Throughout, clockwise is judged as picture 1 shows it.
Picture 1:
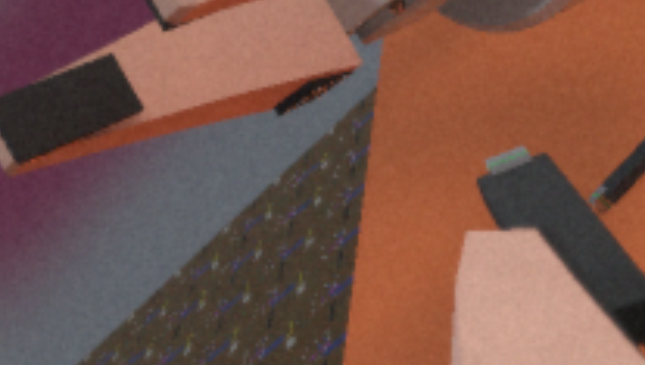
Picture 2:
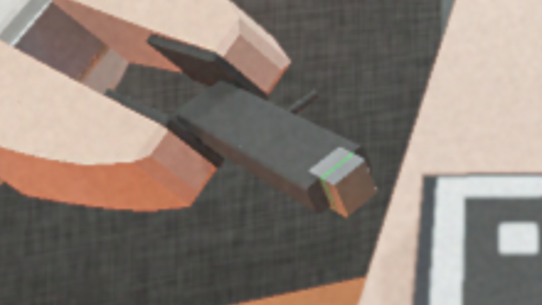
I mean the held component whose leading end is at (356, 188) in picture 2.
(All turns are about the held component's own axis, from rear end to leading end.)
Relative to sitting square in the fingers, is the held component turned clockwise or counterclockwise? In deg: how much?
22° counterclockwise
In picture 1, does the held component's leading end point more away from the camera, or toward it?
Away
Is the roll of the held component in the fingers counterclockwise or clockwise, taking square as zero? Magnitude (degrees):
22° counterclockwise
